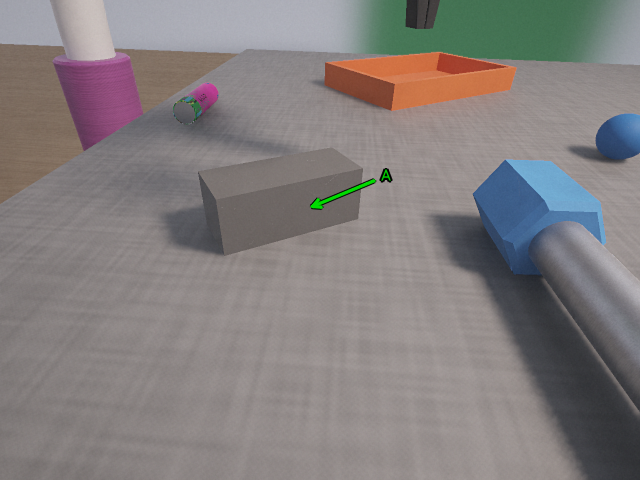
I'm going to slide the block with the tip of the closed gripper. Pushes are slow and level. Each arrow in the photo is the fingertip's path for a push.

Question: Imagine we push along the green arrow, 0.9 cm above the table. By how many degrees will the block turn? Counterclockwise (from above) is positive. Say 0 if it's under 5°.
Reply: -11

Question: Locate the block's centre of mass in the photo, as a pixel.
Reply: [283, 196]
